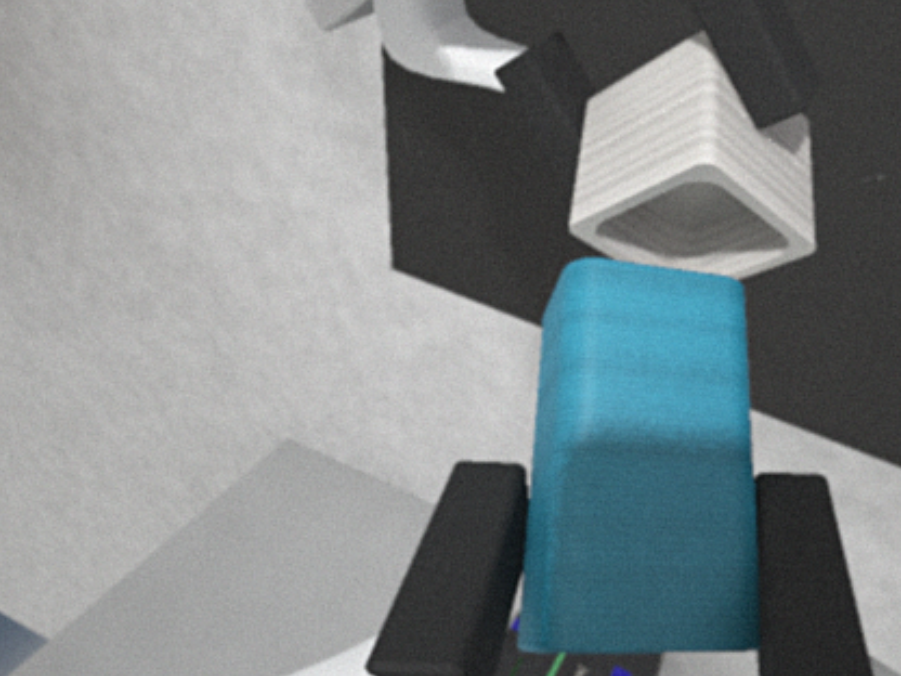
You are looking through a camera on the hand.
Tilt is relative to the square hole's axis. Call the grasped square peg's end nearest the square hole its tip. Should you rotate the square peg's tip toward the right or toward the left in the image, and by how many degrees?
Toward the right, 3°

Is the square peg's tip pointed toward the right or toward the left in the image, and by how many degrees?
Toward the left, 3°

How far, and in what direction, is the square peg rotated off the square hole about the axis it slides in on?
32 degrees counterclockwise

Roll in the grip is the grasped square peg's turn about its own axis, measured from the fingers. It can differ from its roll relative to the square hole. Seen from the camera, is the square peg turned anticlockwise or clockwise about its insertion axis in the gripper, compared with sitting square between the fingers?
Clockwise

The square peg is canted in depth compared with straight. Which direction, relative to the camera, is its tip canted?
Toward the camera

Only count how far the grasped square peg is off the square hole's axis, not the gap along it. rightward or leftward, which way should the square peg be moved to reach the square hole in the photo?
rightward

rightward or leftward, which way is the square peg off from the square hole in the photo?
leftward

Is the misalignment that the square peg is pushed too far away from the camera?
No

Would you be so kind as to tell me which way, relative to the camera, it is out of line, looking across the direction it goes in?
Toward the camera

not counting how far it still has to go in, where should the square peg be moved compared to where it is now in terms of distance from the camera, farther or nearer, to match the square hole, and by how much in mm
farther, 11 mm
